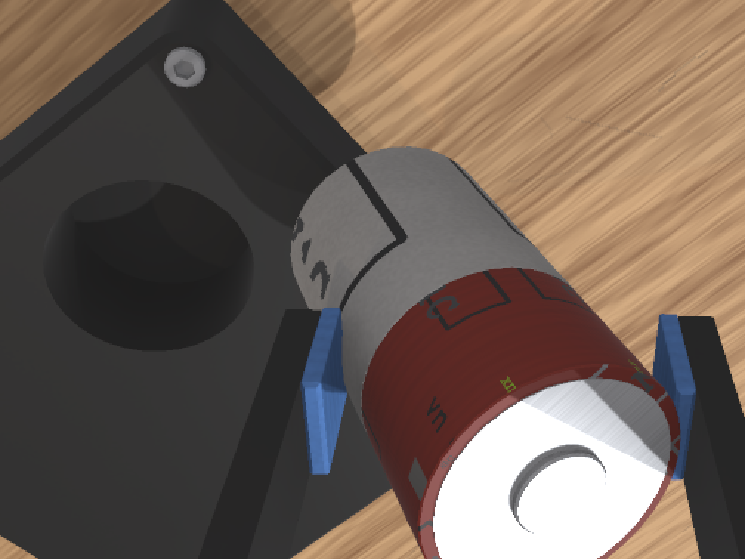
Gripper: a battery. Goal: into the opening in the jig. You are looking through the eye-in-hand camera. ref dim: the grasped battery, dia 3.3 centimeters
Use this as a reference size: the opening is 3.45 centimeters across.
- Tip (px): (391, 239)
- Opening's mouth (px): (151, 270)
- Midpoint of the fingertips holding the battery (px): (499, 353)
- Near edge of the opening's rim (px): (151, 180)
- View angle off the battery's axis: 34°
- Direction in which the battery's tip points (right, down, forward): [-0.41, -0.44, 0.80]
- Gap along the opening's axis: 13 mm
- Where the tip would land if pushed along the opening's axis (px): (386, 202)
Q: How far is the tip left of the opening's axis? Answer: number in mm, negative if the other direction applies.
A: -39
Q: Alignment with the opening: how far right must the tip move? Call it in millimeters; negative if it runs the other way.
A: -39
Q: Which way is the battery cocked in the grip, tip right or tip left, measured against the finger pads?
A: Left
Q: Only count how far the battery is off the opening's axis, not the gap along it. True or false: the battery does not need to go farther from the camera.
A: False
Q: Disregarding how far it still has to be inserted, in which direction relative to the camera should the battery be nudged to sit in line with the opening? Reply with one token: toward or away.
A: away
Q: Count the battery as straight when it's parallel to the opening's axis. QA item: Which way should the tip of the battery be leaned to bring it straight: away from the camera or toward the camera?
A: The tip should be leaned 3° toward the camera.
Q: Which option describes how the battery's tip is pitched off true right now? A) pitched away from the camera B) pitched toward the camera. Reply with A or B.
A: A
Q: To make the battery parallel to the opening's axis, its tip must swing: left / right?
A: Right
